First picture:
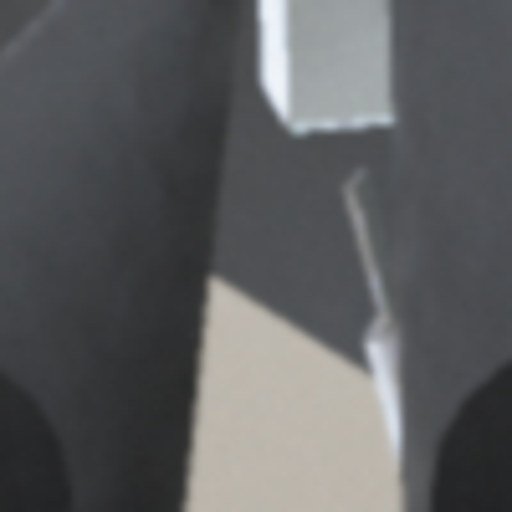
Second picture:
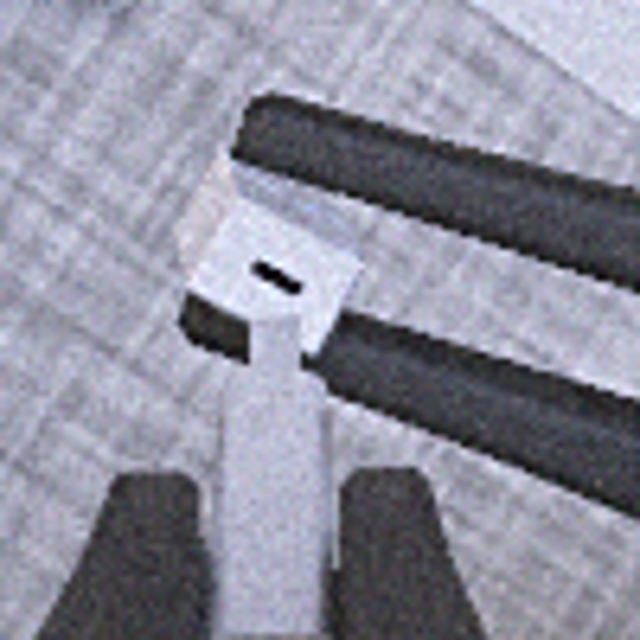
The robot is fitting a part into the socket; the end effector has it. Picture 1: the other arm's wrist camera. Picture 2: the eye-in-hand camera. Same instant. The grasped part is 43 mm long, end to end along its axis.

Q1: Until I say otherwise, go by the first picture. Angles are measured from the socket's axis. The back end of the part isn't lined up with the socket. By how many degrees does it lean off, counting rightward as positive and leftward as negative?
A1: +13.0°
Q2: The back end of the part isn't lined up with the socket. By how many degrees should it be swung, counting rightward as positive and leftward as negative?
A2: -13.0°
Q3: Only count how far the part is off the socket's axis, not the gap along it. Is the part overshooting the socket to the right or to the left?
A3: right
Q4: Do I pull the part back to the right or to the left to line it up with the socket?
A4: left
